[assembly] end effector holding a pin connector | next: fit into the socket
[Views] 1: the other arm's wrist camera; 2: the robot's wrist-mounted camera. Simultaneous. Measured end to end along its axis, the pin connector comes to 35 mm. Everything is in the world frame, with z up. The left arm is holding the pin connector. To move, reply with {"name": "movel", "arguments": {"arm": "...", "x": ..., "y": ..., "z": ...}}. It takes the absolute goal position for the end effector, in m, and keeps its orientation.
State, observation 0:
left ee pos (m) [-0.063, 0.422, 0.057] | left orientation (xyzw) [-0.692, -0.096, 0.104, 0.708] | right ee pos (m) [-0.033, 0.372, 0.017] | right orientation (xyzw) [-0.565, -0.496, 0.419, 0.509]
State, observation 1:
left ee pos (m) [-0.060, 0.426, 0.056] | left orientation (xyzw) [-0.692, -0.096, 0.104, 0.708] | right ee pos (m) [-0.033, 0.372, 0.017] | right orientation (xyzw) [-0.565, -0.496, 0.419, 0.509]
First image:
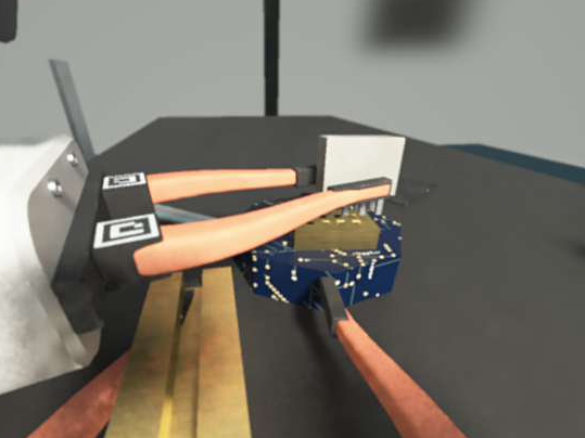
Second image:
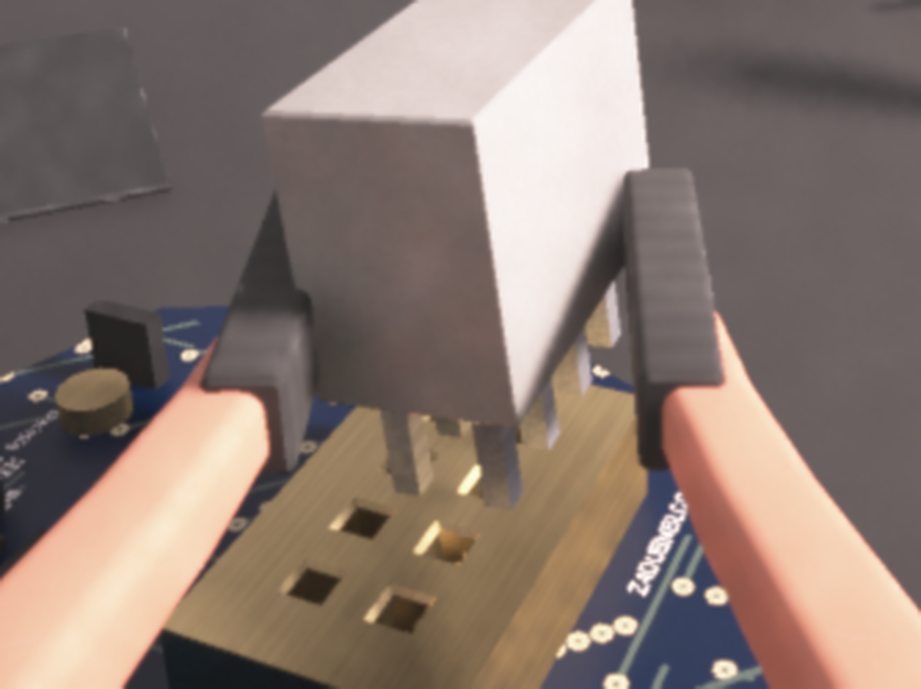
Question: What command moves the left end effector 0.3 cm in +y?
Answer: {"name": "movel", "arguments": {"arm": "left", "x": -0.060, "y": 0.429, "z": 0.056}}

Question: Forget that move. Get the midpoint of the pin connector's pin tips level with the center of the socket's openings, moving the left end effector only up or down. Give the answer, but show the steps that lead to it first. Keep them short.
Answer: Now at [-0.060, 0.426, 0.056]
Move by [0.000, 0.000, -0.006]
x: -0.060 + 0.000 = -0.060
y: 0.426 + 0.000 = 0.426
z: 0.056 - 0.006 = 0.050
=> {"name": "movel", "arguments": {"arm": "left", "x": -0.060, "y": 0.426, "z": 0.050}}
